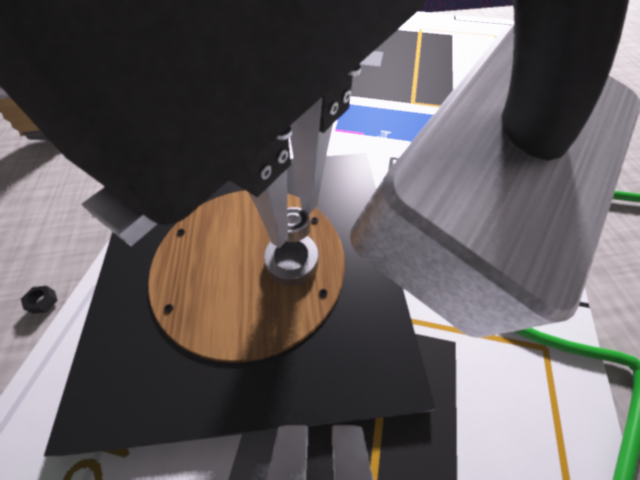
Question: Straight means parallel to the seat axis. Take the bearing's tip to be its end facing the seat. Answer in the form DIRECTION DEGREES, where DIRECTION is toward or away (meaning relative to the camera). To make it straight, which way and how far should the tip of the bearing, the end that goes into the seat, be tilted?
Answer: away 8.2

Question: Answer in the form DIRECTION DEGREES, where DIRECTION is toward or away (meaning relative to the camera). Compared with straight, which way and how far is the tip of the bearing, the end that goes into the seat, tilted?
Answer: toward 8.2

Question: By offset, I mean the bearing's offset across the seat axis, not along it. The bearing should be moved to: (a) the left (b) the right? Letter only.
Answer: a

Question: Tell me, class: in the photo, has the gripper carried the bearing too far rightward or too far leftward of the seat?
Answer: It has carried it too far rightward.

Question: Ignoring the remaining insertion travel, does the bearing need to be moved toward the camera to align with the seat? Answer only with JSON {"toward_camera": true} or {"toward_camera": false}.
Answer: {"toward_camera": true}
